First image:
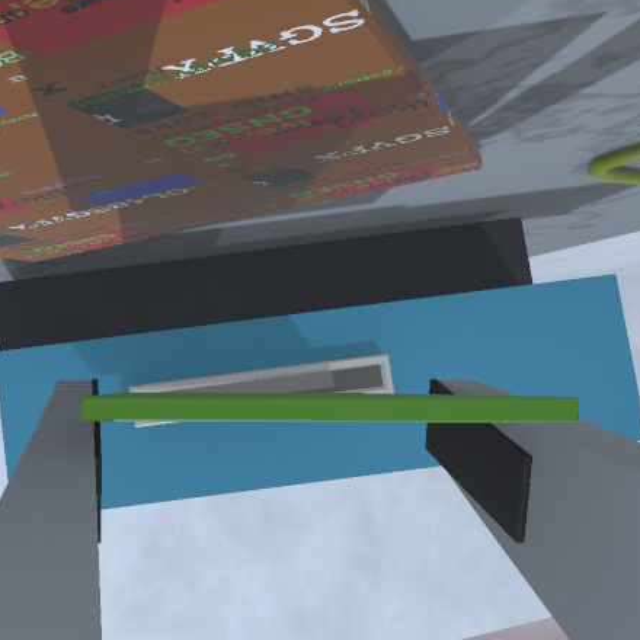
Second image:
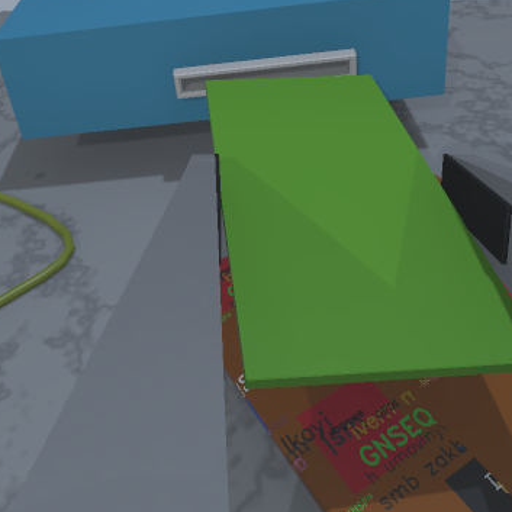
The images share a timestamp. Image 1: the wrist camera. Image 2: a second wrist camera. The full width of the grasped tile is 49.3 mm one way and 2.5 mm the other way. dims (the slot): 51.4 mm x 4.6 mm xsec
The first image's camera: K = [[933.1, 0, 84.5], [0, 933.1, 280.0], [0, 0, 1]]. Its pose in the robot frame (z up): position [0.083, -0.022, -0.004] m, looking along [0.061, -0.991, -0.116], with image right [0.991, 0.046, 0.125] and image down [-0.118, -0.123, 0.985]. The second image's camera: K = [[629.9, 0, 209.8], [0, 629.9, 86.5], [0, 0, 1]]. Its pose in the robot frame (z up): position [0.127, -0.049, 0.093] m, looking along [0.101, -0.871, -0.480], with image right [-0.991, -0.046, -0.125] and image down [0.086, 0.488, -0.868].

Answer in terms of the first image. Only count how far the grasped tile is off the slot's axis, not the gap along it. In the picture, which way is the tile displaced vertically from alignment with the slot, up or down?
Down
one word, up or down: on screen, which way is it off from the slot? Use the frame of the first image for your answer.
down
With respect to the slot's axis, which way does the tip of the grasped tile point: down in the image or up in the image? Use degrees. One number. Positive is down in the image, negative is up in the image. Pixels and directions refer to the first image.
0
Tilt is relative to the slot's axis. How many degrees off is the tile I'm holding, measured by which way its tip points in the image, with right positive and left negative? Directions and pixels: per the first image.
4°
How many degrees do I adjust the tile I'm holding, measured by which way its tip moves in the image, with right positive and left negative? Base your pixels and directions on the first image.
-4°
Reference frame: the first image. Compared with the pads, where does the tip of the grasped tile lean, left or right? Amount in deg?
Right, 4°
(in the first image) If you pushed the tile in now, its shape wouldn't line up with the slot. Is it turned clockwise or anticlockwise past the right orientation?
It's turned clockwise past it.
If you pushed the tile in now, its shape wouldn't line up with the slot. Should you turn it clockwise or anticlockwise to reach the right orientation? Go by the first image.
Turn it anticlockwise.
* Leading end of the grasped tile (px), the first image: (236,399)
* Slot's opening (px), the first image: (262,390)
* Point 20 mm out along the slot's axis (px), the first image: (282,390)
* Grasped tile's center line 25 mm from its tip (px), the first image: (249,400)
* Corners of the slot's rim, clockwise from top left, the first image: (140,394), (380,364), (384,386), (143,416)
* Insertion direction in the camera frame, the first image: [0.00, 0.12, 0.99]
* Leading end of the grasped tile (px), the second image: (288,80)
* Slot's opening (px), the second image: (265,77)
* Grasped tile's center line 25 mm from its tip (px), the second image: (305,126)
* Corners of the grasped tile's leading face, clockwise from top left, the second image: (205,80), (370,74), (369,81), (205,87)
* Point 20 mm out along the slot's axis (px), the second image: (270,111)
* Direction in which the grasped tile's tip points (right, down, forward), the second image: [-0.07, -0.48, 0.87]
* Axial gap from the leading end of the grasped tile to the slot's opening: 5.3 mm
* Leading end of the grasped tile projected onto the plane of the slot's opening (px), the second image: (286,72)
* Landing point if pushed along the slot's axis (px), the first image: (232,398)
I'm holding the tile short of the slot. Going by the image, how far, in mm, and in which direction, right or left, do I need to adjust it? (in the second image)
6.6 mm, left
